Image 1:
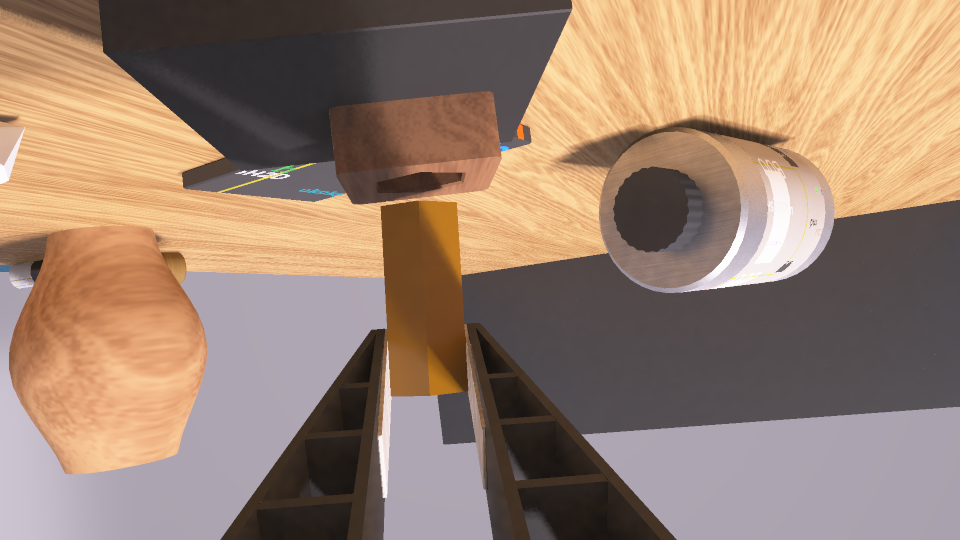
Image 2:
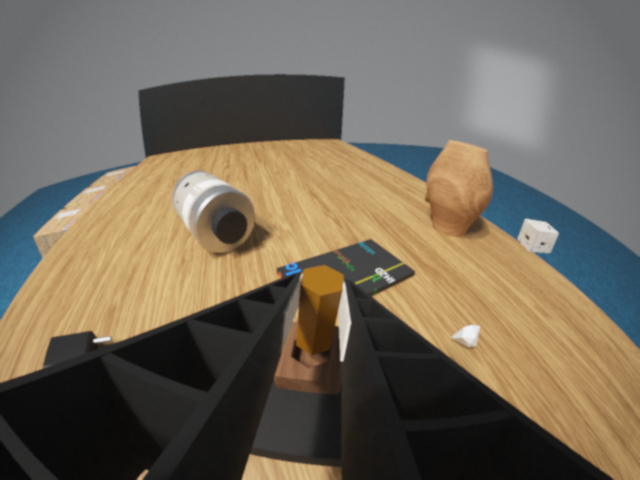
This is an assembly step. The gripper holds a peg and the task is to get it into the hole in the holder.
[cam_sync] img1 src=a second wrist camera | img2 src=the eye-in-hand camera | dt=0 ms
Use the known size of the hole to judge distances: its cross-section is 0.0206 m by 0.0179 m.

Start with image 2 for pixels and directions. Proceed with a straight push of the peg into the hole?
Not yet. Tilt the peg's tail end 3.7° to the left, pivoting on its leading end. Shift the peg 1.2 mm to the left and 2.7 mm toward the viewer. Then push it straight in.
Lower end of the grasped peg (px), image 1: (419, 207)
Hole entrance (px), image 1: (420, 183)
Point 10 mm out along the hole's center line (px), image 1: (426, 229)
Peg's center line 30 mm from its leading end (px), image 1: (427, 347)
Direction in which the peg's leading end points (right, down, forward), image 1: [-0.06, -1.00, 0.08]
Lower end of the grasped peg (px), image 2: (313, 340)
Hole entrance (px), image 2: (311, 349)
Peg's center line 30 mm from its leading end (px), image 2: (320, 296)
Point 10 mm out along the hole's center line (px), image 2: (311, 338)
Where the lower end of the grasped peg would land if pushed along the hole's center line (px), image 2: (313, 345)
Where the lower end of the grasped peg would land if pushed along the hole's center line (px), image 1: (416, 186)
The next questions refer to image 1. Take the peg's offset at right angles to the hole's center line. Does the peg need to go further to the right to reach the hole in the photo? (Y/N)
Y
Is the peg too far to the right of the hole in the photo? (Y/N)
N
